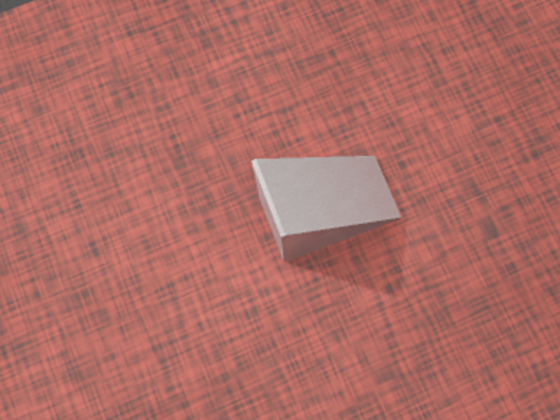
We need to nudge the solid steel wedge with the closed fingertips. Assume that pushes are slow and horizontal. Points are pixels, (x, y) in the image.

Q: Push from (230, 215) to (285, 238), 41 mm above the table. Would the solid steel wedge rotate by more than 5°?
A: Yes.
